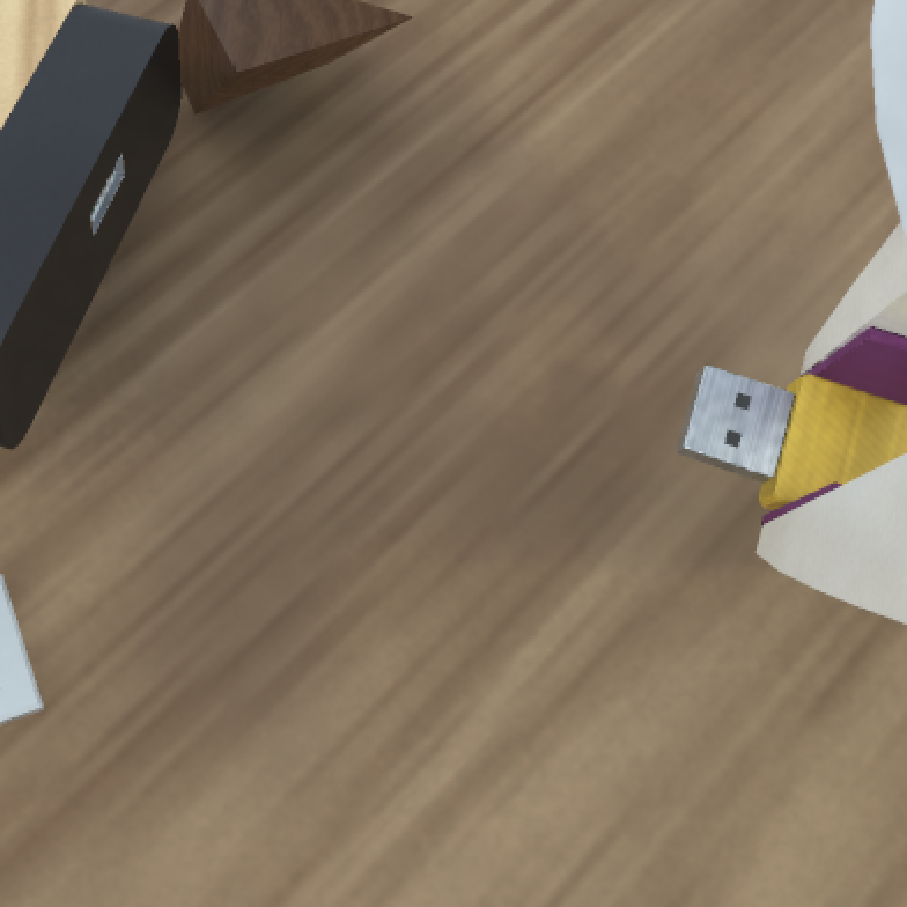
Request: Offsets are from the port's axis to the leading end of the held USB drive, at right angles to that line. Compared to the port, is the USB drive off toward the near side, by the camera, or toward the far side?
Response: Toward the near side, 7.2 mm.
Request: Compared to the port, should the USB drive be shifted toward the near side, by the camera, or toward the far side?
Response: Toward the far side, 7.2 mm.
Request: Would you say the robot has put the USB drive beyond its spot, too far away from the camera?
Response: No
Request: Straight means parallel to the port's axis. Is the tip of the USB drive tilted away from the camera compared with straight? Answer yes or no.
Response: no
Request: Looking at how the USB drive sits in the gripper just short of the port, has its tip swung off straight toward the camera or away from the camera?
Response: Its tip has swung 5° toward the camera.
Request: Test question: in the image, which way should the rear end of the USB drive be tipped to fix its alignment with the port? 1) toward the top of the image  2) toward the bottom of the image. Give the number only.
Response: 1
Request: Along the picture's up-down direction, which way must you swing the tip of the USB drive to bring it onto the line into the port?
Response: Downward
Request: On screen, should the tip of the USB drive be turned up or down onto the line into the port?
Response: down
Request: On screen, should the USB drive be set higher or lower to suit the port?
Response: higher
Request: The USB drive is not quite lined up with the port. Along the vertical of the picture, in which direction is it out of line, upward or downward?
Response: Downward
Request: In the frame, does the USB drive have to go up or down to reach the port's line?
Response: It has to go up in the frame.
